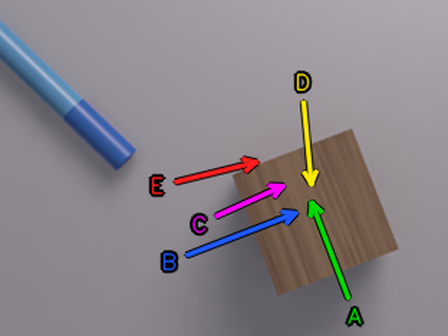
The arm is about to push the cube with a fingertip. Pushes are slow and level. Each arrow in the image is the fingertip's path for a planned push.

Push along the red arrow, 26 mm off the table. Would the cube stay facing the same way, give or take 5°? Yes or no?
No
